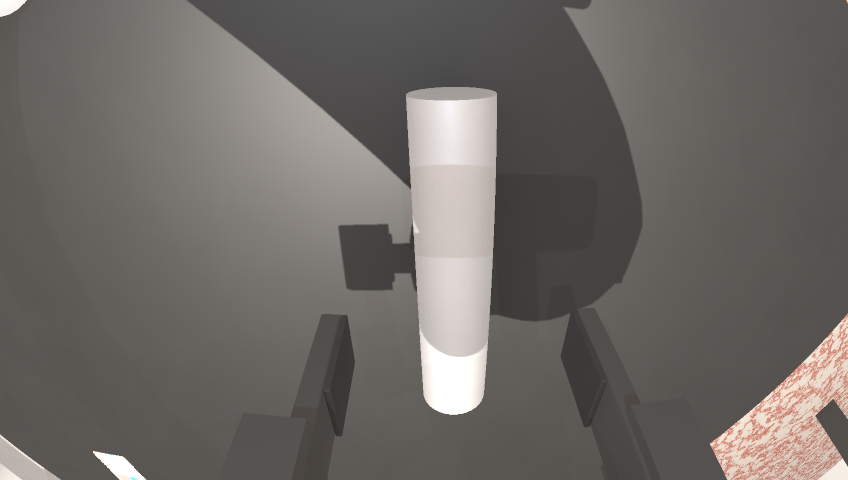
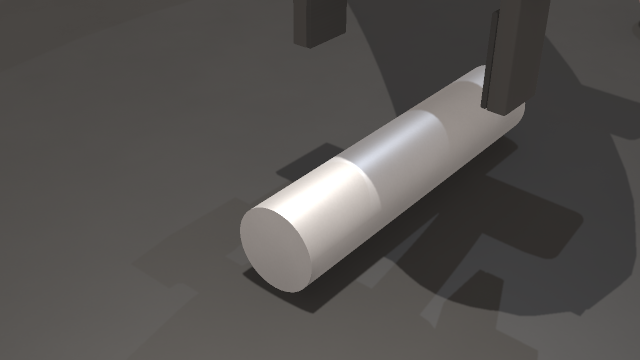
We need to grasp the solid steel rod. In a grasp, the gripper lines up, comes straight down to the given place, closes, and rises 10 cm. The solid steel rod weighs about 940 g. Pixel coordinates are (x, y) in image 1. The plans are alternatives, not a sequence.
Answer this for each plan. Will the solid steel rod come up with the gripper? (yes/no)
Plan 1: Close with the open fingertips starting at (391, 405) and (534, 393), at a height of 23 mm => no
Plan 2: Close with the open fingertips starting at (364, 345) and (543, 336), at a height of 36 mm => no
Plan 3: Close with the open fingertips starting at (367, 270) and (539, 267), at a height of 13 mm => yes
